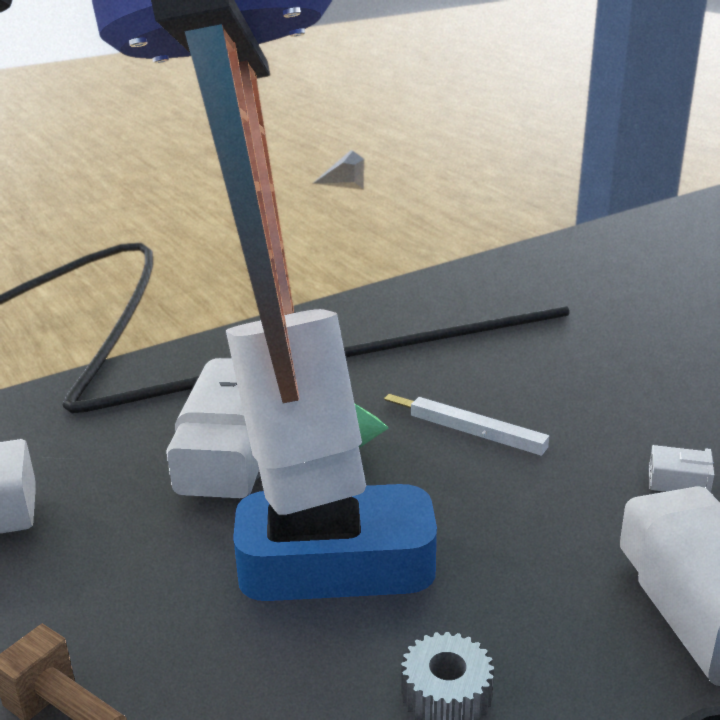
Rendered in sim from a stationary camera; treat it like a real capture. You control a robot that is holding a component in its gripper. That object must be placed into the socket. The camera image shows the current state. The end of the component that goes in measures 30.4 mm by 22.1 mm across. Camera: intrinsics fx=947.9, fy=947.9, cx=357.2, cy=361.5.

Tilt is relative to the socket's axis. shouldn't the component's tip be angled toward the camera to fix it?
no
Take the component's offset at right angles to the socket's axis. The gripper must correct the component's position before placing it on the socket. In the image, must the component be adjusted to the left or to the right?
To the left
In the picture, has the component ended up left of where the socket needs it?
No
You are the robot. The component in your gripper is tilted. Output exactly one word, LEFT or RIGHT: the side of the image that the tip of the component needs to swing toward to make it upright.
LEFT
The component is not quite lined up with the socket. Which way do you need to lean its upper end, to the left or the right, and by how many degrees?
To the right, 8.1°
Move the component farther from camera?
Yes
